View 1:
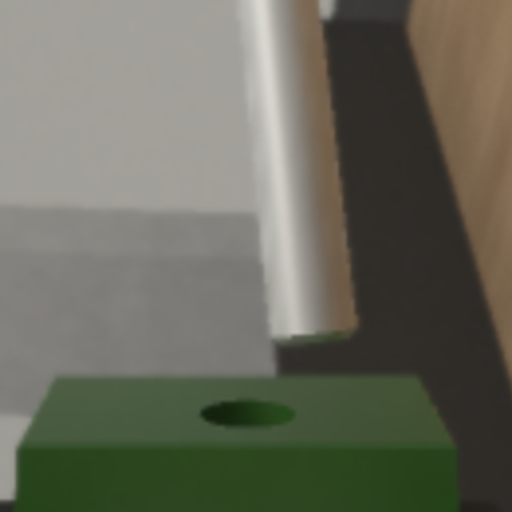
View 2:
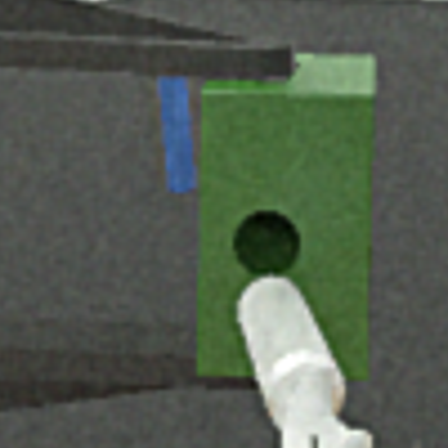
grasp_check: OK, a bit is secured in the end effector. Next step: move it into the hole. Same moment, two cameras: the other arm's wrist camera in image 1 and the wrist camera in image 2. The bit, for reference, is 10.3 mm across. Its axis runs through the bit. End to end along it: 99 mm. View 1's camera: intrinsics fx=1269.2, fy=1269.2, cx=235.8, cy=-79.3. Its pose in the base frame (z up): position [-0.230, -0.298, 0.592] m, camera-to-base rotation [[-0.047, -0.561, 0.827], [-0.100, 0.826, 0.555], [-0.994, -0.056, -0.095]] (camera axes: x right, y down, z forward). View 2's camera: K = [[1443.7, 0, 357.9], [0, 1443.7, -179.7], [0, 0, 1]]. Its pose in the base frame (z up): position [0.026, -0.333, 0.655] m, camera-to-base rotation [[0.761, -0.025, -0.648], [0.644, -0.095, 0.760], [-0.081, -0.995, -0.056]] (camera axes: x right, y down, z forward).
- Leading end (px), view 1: (314, 340)
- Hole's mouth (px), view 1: (247, 413)
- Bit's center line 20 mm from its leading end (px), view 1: (296, 168)
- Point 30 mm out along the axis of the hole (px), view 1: (247, 151)
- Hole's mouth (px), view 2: (267, 243)
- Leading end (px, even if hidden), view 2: (270, 308)
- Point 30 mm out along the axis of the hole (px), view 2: (250, 306)
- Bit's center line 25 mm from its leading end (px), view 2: (288, 352)
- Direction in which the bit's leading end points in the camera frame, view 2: [-0.16, 0.08, 0.98]
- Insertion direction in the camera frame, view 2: [0.01, -0.01, 1.00]
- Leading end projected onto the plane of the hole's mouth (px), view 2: (274, 291)
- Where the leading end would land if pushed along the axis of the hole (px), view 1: (314, 410)

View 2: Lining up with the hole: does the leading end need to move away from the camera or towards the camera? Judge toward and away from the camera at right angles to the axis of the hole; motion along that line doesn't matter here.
Towards

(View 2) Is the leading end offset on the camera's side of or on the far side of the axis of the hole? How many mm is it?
Far side, 7 mm

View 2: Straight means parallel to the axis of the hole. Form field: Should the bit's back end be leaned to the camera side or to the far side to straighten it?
The back end should be leaned 7° to the far side.

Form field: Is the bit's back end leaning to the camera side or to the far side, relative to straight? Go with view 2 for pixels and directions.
The back end leans 7° to the camera side.

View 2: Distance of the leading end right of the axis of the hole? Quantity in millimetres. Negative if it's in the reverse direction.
3

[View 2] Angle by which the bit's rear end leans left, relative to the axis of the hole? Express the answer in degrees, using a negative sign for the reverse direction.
-9

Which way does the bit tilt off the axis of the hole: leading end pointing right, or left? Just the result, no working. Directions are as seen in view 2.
Left

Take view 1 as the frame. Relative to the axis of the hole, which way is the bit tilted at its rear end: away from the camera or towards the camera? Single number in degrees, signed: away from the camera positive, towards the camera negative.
10

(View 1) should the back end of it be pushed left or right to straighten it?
right

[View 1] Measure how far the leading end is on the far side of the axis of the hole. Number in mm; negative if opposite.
2

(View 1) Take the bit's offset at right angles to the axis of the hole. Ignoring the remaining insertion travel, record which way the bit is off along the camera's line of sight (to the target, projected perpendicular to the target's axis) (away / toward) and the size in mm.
Away, 2 mm

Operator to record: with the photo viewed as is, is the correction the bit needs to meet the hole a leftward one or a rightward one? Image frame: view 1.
Leftward

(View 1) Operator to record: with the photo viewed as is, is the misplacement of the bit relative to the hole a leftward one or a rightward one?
Rightward
